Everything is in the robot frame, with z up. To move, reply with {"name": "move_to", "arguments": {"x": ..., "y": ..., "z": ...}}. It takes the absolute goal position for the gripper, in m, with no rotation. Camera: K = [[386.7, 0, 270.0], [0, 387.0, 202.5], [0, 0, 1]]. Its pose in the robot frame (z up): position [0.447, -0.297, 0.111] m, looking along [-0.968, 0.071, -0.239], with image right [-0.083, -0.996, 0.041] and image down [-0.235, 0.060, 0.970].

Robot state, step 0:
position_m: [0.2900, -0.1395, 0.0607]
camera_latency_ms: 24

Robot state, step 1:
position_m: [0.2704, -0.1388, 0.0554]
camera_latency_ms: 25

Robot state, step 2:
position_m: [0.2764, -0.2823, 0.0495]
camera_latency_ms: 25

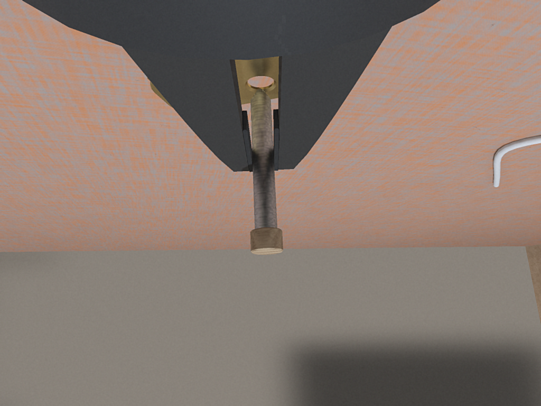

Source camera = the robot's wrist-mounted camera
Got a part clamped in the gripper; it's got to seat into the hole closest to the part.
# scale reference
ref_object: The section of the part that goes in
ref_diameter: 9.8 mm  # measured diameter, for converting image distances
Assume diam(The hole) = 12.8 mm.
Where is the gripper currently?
[0.2764, -0.2823, 0.0495]
